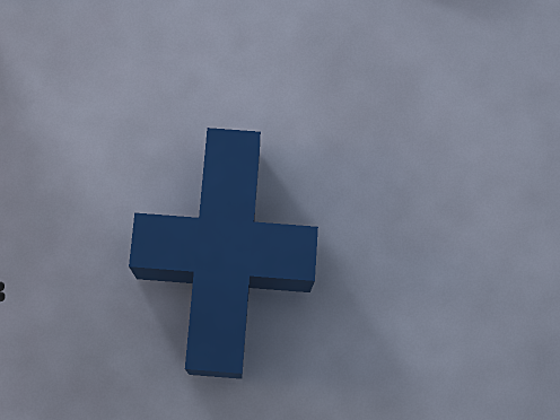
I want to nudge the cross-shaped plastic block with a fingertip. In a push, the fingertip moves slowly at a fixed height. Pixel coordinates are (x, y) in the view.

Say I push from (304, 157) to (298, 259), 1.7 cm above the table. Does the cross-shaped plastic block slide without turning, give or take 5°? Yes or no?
No
